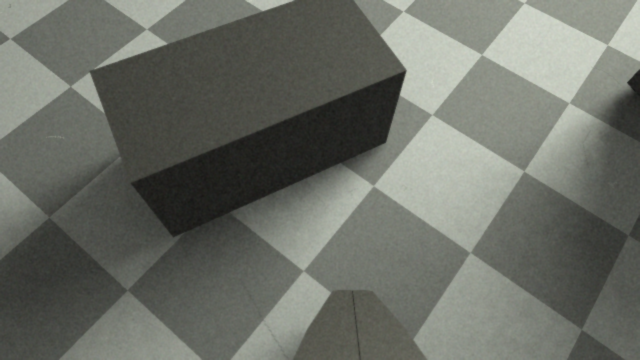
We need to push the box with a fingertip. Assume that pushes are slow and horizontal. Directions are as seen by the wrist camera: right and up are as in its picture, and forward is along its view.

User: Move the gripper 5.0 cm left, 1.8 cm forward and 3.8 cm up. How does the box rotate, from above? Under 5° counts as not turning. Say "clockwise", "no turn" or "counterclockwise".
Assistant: clockwise
